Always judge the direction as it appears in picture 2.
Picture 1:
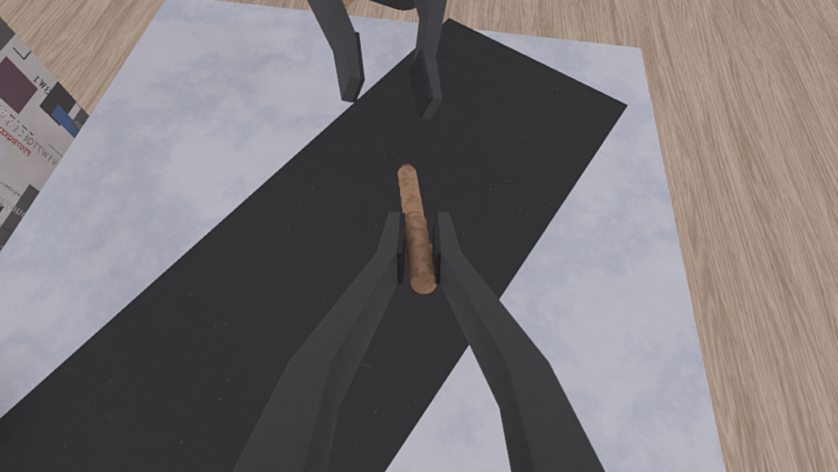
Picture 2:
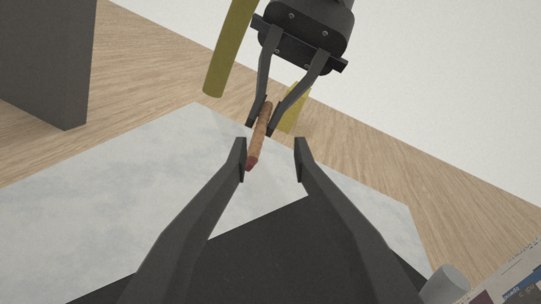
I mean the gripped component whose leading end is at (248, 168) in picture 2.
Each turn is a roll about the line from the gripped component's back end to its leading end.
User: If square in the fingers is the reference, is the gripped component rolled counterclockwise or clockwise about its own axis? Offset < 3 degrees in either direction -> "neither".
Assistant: Clockwise
